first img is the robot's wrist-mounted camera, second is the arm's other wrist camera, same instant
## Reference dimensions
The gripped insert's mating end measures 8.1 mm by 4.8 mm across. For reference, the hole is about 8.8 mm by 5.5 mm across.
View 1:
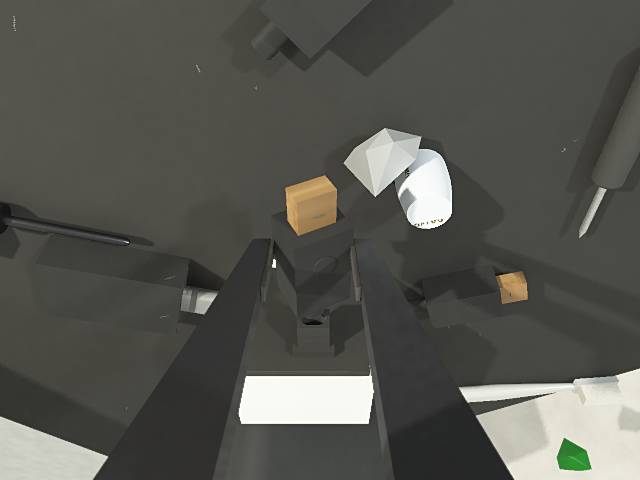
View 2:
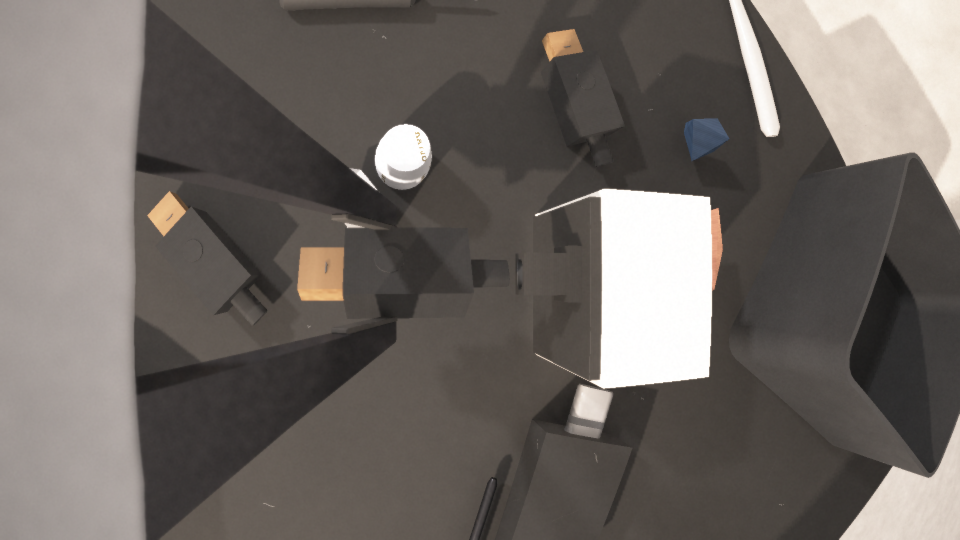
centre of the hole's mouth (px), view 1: (313, 318)
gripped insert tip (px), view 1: (313, 312)
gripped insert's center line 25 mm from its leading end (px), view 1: (312, 266)
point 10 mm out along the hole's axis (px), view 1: (313, 301)
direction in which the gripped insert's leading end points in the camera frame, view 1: [0.00, 0.71, 0.71]
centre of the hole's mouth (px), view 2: (519, 274)
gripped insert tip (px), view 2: (507, 273)
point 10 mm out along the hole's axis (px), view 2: (485, 274)
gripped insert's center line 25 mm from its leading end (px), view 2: (418, 273)
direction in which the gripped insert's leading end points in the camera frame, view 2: [0.98, 0.00, 0.19]
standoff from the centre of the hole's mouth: 4 mm
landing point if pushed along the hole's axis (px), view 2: (519, 273)
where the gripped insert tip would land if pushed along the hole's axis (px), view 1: (313, 318)
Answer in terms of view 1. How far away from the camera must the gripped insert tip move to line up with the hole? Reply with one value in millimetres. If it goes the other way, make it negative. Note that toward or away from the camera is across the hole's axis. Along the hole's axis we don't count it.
0
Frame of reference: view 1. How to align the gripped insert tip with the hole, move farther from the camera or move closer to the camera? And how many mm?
0 mm
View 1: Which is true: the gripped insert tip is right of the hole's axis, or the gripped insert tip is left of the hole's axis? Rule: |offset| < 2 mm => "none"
none
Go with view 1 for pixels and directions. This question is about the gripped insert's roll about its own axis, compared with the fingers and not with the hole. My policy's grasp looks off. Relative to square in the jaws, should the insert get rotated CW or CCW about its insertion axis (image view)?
CW
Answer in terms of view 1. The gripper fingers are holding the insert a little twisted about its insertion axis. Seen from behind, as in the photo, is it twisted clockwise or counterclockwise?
Counterclockwise
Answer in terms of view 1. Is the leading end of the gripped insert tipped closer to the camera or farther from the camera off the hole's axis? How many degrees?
0 deg
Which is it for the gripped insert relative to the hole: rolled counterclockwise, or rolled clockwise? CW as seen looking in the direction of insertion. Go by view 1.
counterclockwise
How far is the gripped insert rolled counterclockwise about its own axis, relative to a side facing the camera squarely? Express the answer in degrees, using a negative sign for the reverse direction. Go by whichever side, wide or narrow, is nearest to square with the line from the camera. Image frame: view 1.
+26
